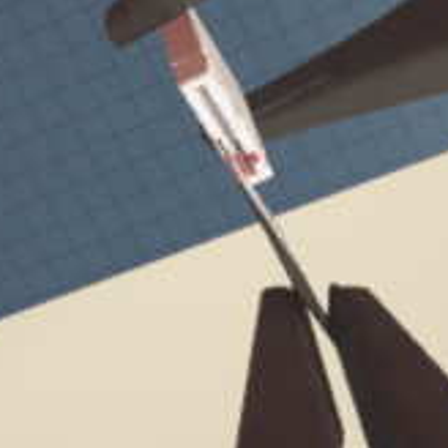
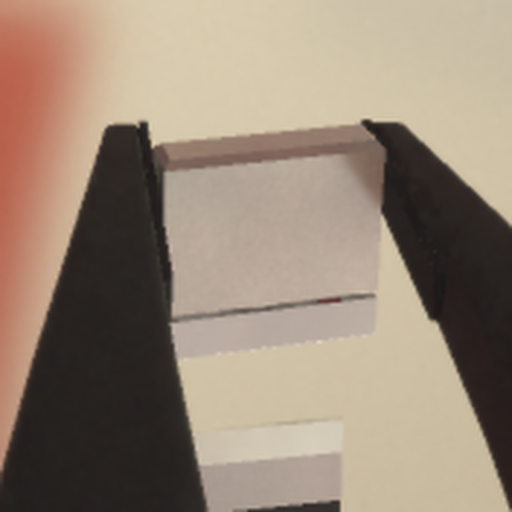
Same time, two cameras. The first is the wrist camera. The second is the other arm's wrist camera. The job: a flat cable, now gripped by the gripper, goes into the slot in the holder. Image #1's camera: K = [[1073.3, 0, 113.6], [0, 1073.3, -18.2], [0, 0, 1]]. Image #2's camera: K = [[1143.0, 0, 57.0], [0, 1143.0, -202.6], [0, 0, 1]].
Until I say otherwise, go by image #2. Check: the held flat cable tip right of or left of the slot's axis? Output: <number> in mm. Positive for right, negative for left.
-0.1

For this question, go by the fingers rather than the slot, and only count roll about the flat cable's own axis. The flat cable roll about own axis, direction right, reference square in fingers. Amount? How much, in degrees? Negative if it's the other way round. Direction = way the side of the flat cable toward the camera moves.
-30

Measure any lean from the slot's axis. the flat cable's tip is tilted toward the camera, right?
no

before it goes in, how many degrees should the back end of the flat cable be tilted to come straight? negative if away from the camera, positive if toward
-6°
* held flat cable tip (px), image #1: (247, 183)
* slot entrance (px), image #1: (228, 133)
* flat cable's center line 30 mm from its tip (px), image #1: (328, 335)
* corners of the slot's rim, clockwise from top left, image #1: (195, 89), (204, 85), (258, 174), (250, 178)
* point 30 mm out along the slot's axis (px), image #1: (279, 280)
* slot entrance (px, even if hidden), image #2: (262, 334)
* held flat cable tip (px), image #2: (258, 425)
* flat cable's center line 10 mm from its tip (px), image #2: (257, 506)
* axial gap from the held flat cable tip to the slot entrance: 11.7 mm
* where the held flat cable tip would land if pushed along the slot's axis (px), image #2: (261, 336)
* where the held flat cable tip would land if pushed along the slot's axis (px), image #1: (229, 131)

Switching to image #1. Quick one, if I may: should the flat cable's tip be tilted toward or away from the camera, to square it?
Toward

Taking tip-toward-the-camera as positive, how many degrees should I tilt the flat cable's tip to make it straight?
3 degrees

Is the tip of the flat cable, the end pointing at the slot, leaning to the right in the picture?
No

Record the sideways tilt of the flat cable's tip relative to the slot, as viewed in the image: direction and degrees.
Left, 6°
